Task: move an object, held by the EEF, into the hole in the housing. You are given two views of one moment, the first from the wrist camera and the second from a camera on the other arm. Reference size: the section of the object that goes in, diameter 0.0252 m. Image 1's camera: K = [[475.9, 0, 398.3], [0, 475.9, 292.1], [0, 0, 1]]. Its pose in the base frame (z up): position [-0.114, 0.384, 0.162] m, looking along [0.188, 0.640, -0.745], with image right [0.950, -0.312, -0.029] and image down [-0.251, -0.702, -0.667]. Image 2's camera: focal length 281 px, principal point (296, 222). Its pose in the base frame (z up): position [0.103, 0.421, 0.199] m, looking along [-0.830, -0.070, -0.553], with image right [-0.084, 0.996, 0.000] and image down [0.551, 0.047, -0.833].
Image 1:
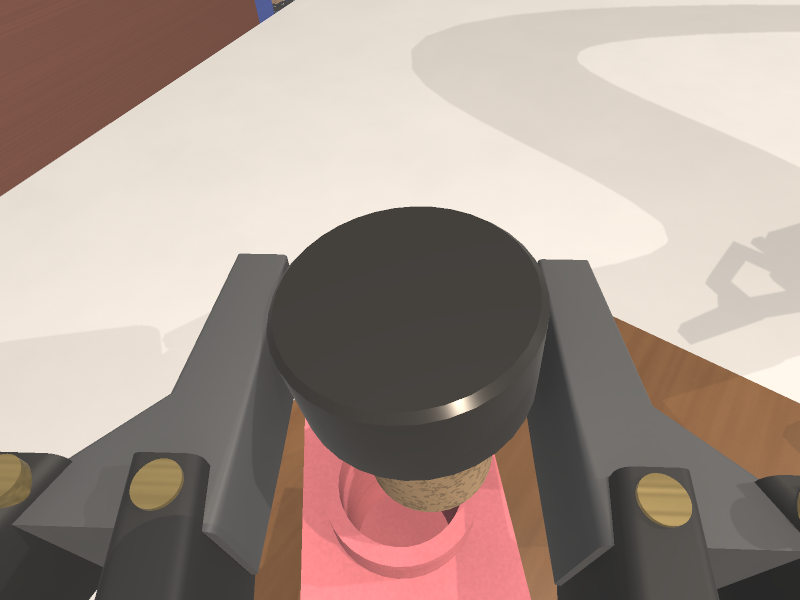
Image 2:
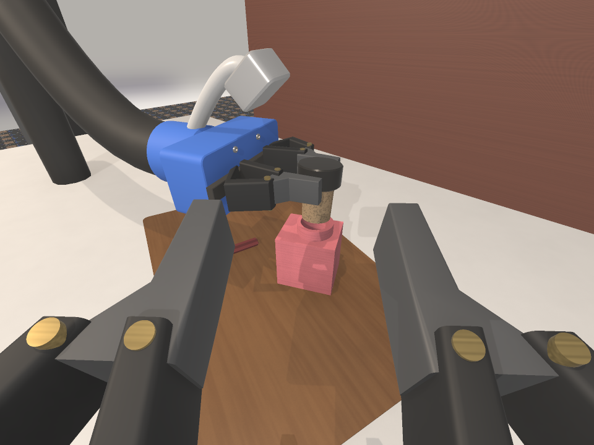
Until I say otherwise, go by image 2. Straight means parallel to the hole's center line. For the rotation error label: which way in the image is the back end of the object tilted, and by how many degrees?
Right, 2°

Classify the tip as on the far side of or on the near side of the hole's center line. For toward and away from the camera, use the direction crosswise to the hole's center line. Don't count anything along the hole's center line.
near side

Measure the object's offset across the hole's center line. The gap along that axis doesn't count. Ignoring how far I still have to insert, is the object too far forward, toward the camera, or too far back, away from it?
It's too far forward.

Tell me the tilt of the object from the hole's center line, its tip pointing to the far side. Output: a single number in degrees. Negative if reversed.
-5

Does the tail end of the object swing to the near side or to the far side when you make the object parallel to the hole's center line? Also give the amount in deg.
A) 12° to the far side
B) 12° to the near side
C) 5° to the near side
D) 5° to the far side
C

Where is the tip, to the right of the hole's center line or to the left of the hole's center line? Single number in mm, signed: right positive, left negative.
0.4
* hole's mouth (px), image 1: (400, 478)
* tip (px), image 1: (430, 448)
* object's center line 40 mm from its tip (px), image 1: (408, 322)
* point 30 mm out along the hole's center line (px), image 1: (396, 408)
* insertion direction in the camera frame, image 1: [0.03, 0.67, 0.74]
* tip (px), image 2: (316, 216)
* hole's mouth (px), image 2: (315, 221)
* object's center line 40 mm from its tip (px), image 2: (319, 171)
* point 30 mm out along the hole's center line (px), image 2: (316, 191)
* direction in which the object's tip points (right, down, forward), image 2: [-0.04, 0.88, 0.48]
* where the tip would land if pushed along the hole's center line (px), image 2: (315, 225)
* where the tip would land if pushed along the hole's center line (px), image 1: (429, 466)
